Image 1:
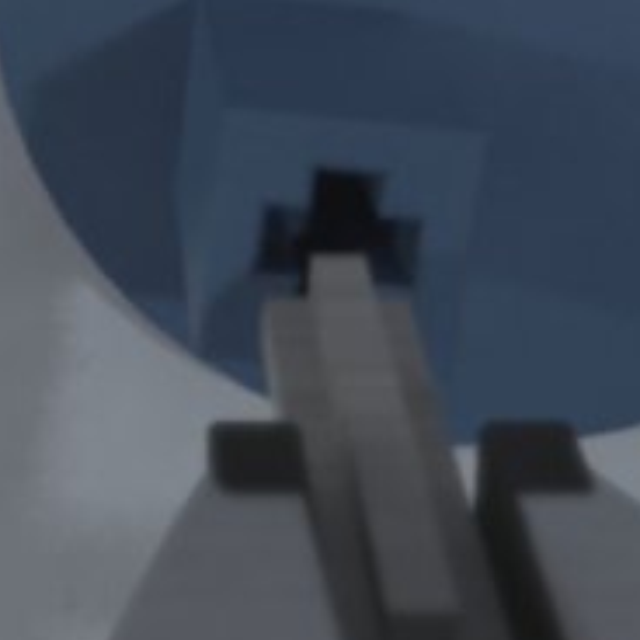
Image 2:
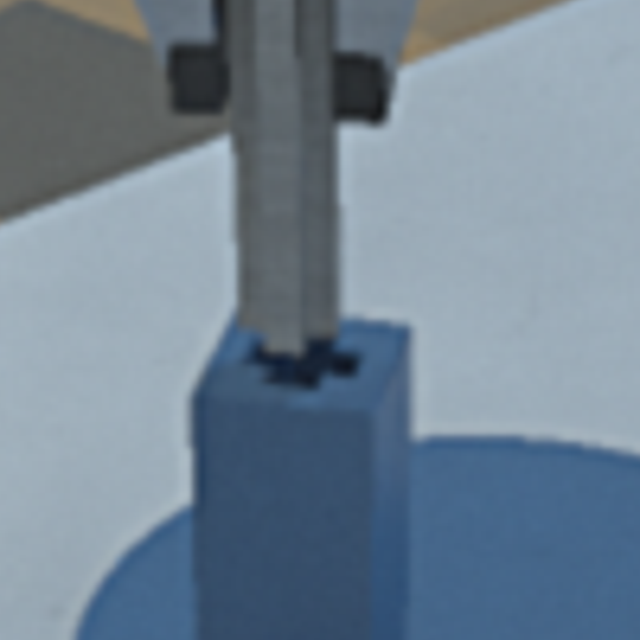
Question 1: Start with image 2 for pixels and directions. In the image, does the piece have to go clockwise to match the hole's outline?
Yes.

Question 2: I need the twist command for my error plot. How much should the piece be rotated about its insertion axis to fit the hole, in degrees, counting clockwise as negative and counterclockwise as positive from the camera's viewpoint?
-6°

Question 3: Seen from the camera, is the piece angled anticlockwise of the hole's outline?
Yes

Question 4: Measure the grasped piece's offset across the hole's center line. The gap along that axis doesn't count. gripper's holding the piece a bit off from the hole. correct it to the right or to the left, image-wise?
to the right

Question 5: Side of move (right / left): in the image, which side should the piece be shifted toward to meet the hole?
Right

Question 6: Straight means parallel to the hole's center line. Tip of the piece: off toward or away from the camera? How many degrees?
Away, 7°

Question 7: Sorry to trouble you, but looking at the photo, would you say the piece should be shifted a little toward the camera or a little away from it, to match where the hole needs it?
away
